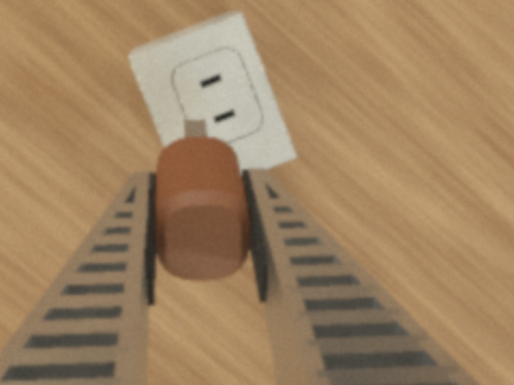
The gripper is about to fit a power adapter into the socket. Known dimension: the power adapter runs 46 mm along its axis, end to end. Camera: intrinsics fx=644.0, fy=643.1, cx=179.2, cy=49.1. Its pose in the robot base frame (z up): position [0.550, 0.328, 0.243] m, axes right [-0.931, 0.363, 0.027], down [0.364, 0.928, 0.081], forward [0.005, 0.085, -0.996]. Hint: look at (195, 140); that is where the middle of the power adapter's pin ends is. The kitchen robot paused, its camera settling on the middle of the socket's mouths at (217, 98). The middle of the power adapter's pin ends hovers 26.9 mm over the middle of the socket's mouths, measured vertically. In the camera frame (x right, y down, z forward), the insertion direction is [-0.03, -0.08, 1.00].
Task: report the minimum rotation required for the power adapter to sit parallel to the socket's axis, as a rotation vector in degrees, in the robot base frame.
[16, -7, 0]

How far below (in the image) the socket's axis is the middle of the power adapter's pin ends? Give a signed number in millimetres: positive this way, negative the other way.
8.0

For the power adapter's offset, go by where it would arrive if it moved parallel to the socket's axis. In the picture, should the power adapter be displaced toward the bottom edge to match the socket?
No

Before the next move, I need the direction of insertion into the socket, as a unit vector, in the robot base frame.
[0.00, 0.00, -1.00]

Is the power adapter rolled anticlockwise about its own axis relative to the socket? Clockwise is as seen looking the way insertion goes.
no

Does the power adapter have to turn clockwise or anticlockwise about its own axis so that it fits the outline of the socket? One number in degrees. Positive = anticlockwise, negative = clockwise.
19

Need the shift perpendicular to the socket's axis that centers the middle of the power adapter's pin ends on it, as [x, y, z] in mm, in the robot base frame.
[-11.2, -4.2, 0.0]

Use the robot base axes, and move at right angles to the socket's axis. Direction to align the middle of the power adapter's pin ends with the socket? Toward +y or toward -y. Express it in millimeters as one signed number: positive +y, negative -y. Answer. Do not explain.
-4.2

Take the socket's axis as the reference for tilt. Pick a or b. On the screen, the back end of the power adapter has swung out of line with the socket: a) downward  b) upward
a

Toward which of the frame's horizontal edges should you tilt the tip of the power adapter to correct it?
Toward the bottom edge
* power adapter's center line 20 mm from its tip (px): (198, 179)
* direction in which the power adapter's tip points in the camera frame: [-0.02, -0.37, 0.93]
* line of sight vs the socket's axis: 10°
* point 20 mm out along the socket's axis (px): (223, 109)
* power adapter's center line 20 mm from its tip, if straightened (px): (198, 157)
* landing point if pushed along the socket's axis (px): (190, 122)
